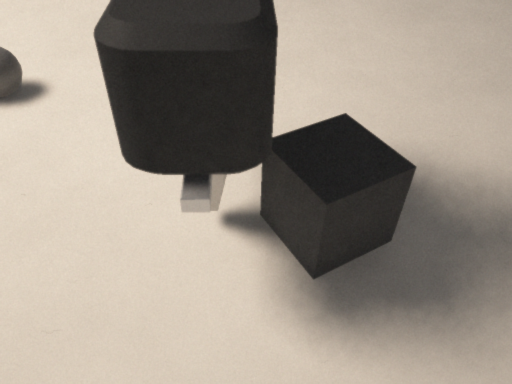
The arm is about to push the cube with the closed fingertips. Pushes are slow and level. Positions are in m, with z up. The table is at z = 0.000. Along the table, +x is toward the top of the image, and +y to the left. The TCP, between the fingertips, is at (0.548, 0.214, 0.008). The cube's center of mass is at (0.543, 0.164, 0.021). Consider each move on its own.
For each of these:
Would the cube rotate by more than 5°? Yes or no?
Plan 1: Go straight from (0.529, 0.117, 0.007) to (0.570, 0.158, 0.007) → Yes
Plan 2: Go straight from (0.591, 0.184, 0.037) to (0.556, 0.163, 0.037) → Yes
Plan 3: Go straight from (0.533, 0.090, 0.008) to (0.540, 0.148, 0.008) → Yes
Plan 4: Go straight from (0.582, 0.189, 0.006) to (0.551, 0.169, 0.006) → No
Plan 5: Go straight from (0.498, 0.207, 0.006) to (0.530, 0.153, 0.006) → Yes
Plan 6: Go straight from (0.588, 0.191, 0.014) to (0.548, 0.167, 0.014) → No
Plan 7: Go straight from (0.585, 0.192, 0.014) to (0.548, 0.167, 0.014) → No
